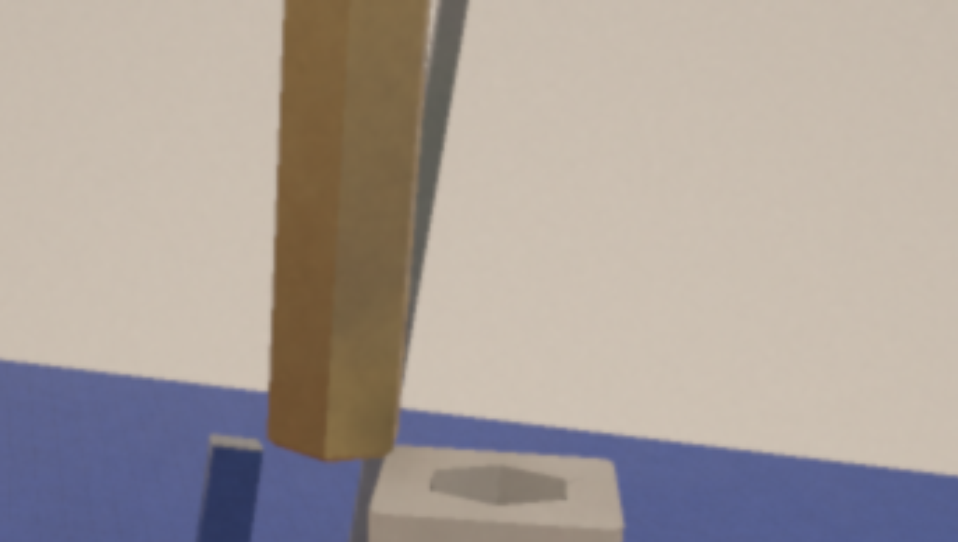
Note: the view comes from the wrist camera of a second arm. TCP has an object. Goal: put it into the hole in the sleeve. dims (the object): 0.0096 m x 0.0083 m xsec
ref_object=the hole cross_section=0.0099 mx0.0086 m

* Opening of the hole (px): (498, 484)

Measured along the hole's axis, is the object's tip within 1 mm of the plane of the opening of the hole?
Yes
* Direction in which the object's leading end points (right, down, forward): [-0.09, 0.88, 0.46]
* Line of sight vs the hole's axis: 74.6°
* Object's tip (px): (333, 441)

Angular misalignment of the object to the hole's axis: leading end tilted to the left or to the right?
Left

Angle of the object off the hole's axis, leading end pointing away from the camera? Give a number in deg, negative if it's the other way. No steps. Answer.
+6.1
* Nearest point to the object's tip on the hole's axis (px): (499, 475)
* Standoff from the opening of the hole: 0.6 mm
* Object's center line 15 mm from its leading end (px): (346, 216)

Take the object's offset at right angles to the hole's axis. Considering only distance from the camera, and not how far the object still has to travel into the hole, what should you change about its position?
Move it closer to the camera

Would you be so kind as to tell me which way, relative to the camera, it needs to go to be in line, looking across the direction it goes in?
Toward the camera
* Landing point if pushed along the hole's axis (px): (333, 449)
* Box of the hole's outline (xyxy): [430, 465, 566, 505]
